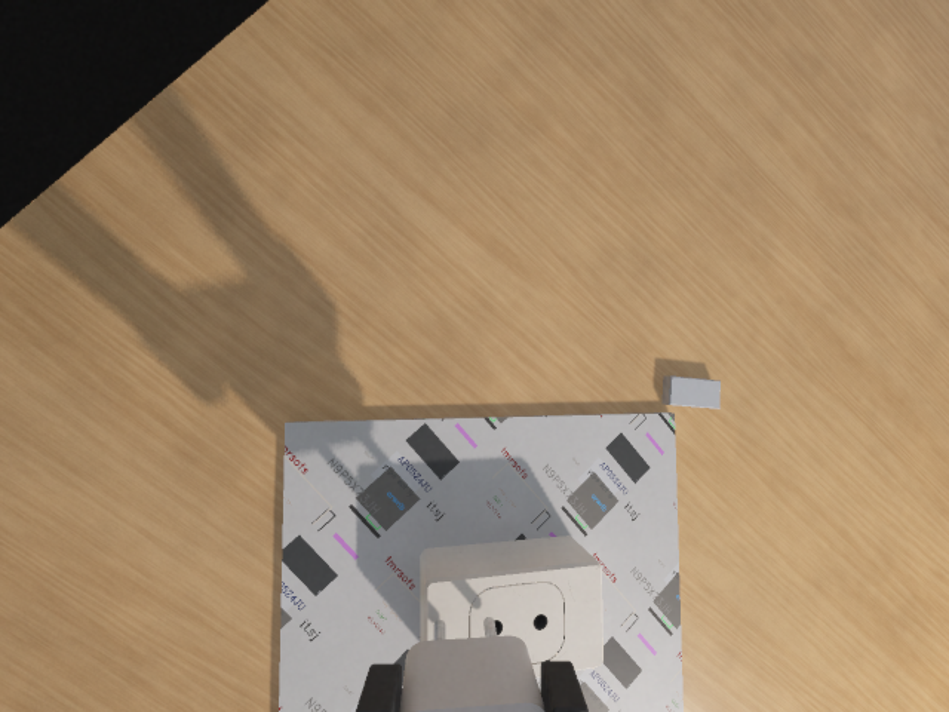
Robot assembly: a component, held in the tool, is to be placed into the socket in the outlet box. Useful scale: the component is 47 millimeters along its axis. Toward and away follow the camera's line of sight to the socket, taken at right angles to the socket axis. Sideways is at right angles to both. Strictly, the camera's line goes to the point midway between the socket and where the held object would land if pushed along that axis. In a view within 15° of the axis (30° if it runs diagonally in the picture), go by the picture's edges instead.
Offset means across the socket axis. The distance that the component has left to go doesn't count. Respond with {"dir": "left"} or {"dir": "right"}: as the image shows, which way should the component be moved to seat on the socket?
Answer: {"dir": "right"}

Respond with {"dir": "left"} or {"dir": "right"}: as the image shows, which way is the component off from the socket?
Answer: {"dir": "left"}

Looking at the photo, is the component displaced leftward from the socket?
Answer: Yes

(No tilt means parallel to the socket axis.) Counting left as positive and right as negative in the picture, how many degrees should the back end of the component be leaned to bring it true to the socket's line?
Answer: -7°

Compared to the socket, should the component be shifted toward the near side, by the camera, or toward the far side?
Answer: Toward the far side, 13 mm.

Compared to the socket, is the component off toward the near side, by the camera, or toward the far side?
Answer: Toward the near side, 13 mm.

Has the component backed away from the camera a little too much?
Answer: No
